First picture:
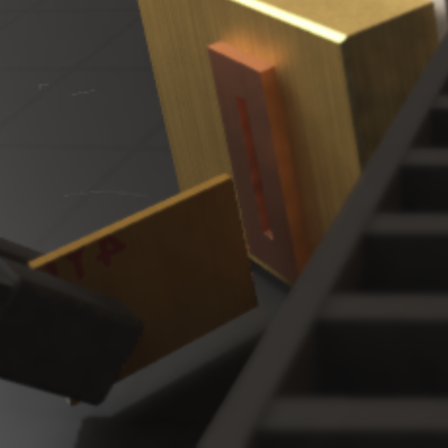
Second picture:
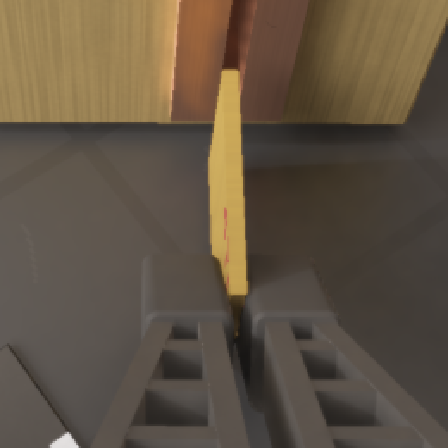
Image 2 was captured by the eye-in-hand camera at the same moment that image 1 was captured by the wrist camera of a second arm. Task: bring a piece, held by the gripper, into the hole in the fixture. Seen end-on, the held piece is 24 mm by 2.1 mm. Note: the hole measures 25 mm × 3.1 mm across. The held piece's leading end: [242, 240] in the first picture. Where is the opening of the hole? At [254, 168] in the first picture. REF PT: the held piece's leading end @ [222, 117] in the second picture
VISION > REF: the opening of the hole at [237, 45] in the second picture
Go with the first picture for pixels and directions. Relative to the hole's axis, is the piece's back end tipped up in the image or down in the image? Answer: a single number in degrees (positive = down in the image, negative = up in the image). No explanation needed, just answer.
0

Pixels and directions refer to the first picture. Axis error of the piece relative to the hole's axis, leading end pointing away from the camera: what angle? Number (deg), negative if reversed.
0

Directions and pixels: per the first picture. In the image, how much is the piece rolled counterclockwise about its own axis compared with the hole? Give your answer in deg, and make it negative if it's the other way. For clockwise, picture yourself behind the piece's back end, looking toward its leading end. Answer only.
0

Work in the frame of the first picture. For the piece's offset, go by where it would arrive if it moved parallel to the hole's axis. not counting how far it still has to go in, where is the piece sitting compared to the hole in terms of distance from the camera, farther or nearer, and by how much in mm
farther, 7.0 mm

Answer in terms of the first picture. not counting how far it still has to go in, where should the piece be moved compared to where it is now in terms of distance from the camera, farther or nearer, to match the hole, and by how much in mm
nearer, 7.0 mm

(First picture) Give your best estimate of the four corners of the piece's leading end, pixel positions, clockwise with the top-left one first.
[225, 172], [232, 176], [259, 305], [252, 300]

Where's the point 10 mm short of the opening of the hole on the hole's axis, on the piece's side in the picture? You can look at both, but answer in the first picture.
[197, 194]

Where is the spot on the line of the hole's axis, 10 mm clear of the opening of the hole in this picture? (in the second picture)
[240, 110]

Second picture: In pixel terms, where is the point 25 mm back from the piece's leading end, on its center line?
[228, 281]

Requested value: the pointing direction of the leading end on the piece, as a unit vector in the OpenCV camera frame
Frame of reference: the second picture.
[0.00, -0.92, 0.39]

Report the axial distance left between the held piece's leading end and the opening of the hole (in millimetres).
3.8 mm

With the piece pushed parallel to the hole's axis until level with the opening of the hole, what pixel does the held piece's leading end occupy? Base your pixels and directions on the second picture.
[221, 94]

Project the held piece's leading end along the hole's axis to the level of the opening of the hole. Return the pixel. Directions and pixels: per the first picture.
[263, 230]

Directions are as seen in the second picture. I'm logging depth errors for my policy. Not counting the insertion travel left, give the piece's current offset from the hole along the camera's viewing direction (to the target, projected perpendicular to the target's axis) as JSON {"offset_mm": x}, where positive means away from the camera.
{"offset_mm": 11.6}

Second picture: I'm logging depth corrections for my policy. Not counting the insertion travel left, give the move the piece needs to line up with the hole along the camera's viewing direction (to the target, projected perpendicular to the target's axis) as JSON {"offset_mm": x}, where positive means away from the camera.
{"offset_mm": -11.6}

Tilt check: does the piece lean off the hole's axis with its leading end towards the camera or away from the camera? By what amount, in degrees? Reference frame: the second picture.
0°
